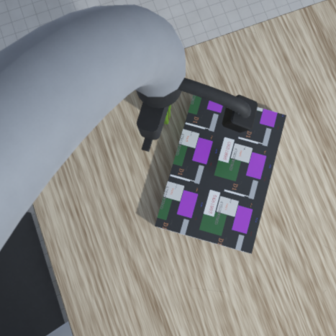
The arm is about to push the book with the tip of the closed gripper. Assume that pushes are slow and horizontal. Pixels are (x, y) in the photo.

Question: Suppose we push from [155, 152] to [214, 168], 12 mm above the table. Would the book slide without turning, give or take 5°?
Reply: Yes

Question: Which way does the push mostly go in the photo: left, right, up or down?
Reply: right
